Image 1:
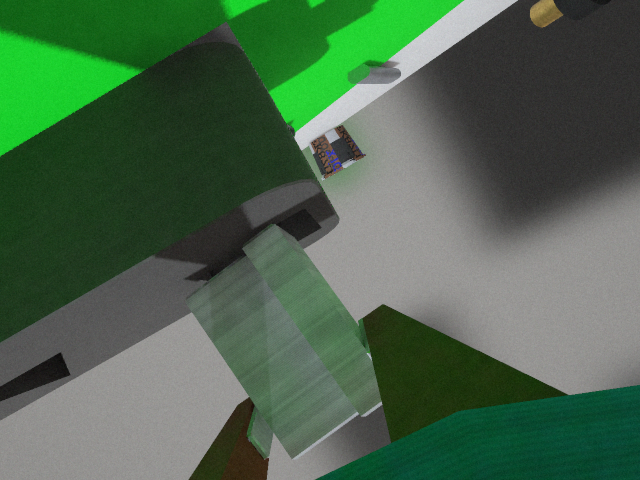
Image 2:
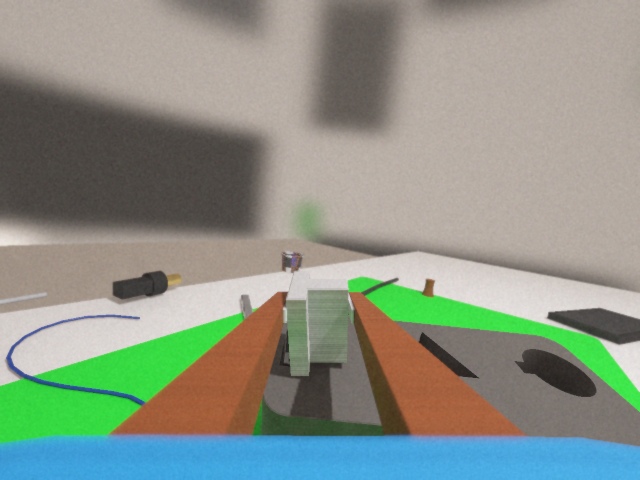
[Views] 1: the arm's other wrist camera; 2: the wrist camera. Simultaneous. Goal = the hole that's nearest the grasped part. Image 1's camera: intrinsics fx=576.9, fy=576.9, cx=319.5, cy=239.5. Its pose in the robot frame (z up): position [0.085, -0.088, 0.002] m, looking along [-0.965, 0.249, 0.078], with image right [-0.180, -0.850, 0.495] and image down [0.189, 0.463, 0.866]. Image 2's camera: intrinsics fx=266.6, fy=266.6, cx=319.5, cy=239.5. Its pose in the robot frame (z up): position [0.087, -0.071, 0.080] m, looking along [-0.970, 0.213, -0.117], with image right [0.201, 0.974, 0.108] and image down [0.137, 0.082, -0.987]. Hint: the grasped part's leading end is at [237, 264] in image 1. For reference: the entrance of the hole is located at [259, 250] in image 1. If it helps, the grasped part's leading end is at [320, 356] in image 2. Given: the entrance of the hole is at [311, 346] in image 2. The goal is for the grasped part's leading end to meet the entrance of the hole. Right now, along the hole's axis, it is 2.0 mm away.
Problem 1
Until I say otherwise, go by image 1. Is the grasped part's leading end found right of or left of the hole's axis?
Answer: Left

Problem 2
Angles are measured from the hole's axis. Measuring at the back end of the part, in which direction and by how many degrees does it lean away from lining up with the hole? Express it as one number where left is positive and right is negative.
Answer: -7°

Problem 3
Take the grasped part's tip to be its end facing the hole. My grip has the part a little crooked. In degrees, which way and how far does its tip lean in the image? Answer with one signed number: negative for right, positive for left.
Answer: 7°

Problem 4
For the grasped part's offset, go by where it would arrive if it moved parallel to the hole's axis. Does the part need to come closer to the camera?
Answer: No.

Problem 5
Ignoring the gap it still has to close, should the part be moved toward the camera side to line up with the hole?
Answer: No
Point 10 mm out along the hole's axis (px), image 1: [279, 287]
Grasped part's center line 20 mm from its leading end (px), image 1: [289, 339]
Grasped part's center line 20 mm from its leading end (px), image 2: [319, 322]
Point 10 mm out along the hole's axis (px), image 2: [313, 330]
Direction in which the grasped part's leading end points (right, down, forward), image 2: [0.02, 0.95, 0.33]
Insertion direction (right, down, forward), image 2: [-0.11, 0.93, 0.35]
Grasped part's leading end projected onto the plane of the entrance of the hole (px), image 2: [319, 359]
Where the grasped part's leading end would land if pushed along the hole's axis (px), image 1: [232, 256]

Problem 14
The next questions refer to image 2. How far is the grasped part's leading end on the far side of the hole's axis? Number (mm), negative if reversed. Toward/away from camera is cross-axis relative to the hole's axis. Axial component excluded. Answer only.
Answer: -8

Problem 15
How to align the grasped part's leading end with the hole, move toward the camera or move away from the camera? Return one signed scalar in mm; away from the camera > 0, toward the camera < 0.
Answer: 8
